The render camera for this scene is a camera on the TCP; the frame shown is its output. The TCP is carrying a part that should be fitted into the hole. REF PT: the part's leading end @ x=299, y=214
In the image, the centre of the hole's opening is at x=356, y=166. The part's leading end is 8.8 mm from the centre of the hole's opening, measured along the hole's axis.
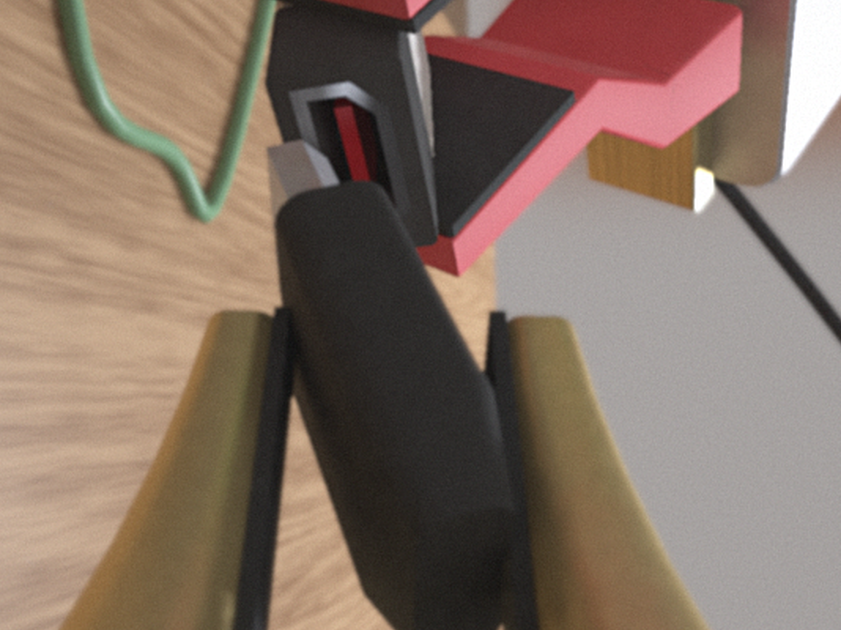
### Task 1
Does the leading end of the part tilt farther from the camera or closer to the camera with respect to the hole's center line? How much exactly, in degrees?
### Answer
Farther, 5°

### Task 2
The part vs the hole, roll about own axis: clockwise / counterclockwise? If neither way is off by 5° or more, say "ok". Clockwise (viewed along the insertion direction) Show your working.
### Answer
Across its leading end, its midline runs from x=271, y=219 to x=328, y=208
Matched to the hole, that would run from x=272, y=224 to x=327, y=204
So it's rolled about 11° clockwise
Answer: Clockwise

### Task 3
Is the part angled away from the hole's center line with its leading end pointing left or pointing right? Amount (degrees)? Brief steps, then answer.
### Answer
Leading end at x=299, y=214
30 mm back along its center line: x=436, y=531
If it were straight, that would be at x=269, y=567
The difference has a component of 164.8 px right
At about 17.68 px/mm, that's 164.8 / 17.68 = 9.3 mm
Its rear end leans asin(9.3 / 30) = 18° that way, so its leading end points left
Answer: Left, 18°

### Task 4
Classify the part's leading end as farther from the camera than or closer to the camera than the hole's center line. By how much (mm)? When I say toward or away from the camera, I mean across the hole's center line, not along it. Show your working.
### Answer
Leading end at x=299, y=214, hole at x=356, y=166
Gap along the axis ≈ 8.8 mm
Pushed straight in, it lands at x=306, y=142
Its miss has a component of 20.3 px closer to the camera
Scale that way ≈ 9.34 px/mm
Offset = 20.3 / 9.34 = 2.2 mm
Answer: Closer, 2.2 mm
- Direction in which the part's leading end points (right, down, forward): [-0.27, -0.61, 0.74]
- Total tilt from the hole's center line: 19°
